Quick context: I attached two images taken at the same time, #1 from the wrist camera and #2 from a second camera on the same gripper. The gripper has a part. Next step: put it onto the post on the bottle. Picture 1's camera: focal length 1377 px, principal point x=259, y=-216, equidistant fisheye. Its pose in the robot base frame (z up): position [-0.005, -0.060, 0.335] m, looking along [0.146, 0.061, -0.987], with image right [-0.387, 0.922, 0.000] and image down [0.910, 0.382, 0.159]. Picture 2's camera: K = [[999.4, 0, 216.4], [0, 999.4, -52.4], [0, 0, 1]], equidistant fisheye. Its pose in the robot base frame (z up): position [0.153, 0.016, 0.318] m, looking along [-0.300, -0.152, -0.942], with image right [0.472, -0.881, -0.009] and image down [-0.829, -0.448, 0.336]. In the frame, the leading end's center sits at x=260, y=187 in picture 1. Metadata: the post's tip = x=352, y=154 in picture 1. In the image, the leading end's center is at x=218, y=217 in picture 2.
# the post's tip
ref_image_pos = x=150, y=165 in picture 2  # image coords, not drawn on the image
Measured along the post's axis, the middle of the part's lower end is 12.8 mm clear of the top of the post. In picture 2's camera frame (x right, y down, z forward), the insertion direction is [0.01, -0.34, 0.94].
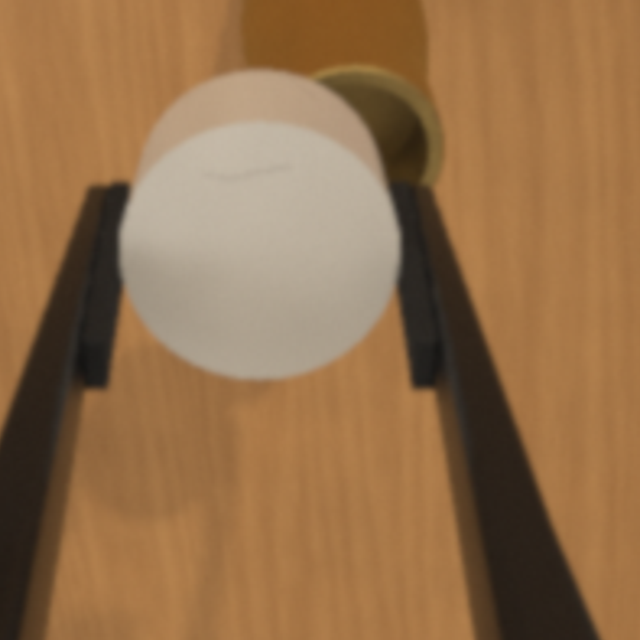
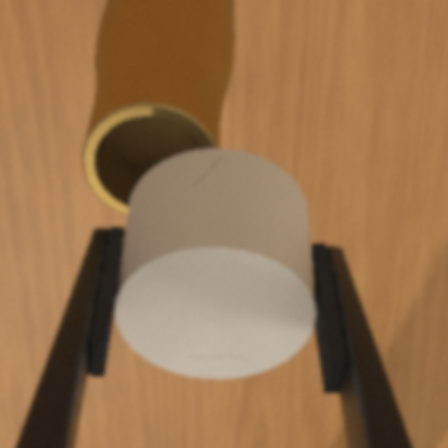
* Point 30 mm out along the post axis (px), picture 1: x=369, y=261
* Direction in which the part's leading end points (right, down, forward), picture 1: [0.00, -0.03, 1.00]
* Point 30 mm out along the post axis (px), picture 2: x=137, y=265
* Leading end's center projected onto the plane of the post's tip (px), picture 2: x=218, y=177
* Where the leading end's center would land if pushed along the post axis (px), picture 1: x=260, y=146
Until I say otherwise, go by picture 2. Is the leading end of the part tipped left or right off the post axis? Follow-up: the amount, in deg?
Right, 0.1°
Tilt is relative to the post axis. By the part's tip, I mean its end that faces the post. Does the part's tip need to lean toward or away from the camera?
It needs to lean away from the camera.
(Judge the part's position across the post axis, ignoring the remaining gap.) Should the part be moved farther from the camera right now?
No
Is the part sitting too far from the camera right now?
Yes
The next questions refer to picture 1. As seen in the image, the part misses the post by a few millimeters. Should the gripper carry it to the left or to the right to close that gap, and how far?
To the right, 12.4 mm
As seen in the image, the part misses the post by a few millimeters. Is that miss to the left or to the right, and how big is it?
To the left, 12.4 mm
